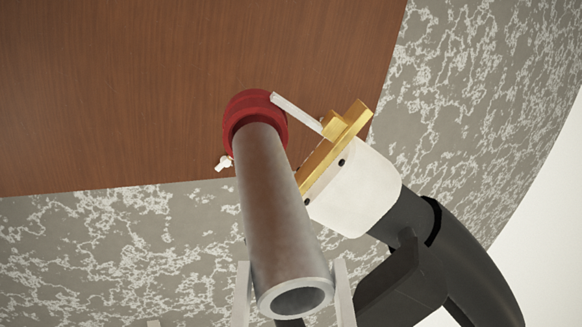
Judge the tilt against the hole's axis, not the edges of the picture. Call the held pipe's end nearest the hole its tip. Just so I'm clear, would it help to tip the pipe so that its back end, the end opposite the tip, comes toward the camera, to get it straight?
Yes
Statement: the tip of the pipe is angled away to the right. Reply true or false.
false
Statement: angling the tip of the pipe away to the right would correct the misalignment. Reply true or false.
true
